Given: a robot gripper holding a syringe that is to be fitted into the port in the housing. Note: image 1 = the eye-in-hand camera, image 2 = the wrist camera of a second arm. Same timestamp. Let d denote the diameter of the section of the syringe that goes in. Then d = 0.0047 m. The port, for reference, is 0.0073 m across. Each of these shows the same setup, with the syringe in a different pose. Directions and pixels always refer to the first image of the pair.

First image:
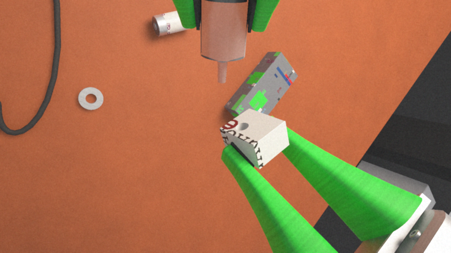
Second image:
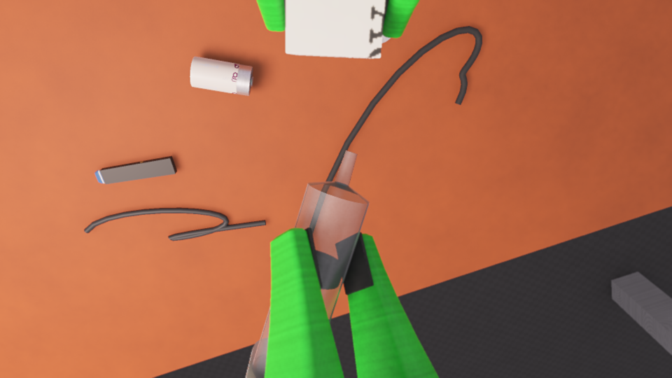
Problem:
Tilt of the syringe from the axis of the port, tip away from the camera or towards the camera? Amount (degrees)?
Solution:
Towards, 0.5°
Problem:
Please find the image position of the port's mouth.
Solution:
(242, 126)
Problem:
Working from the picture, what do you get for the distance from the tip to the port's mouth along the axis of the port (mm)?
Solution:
28.3 mm

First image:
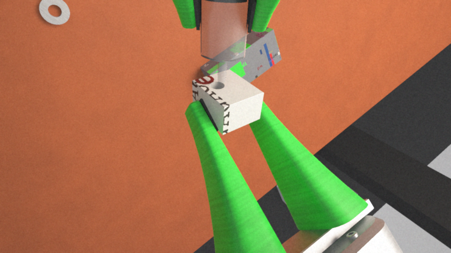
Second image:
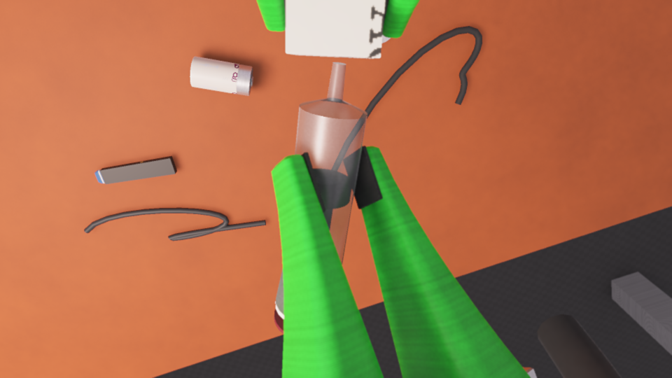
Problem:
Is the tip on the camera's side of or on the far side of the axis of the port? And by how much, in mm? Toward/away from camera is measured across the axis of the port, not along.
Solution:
Far side, 0.5 mm
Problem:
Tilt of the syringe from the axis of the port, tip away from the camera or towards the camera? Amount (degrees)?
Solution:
Towards, 8.4°
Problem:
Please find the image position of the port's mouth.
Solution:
(217, 85)
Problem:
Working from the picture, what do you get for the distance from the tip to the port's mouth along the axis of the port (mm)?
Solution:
1.8 mm

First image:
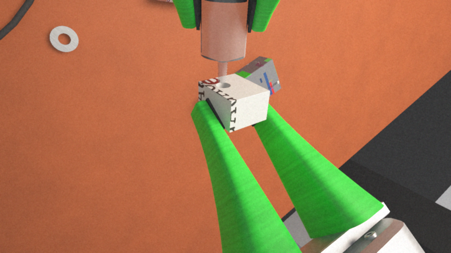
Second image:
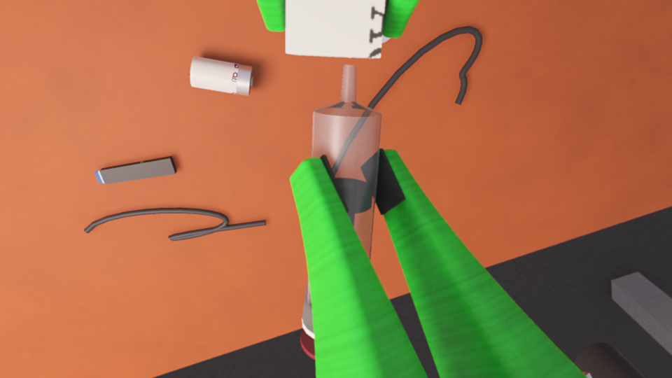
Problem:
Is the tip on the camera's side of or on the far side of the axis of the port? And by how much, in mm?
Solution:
Camera's side, 0.9 mm
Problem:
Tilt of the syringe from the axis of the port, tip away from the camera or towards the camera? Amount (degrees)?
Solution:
0.0°
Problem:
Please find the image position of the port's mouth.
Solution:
(223, 85)
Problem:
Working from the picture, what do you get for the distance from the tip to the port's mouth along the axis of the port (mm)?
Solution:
2.1 mm

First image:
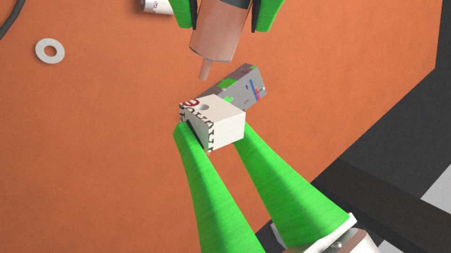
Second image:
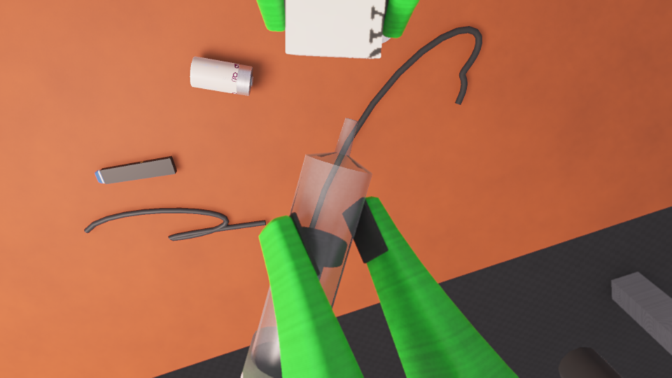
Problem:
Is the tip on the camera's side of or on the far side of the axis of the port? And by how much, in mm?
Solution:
Camera's side, 3.9 mm
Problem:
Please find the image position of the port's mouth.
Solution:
(202, 107)
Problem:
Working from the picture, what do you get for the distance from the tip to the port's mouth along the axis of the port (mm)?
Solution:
17.4 mm

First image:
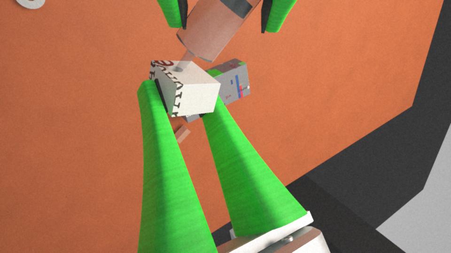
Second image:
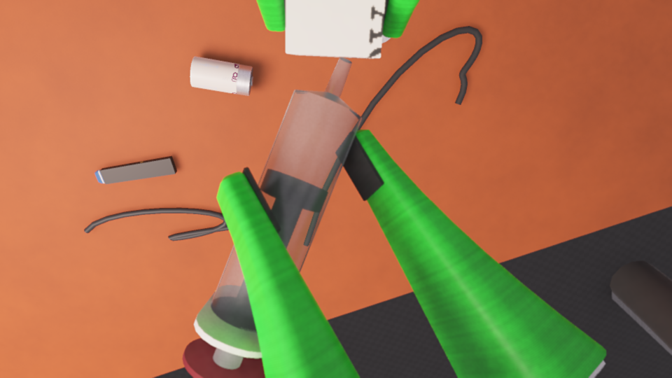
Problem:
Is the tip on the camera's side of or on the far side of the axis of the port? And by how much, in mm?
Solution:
Camera's side, 2.3 mm
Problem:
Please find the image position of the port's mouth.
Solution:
(175, 68)
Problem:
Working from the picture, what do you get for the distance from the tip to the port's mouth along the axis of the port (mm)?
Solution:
0.9 mm
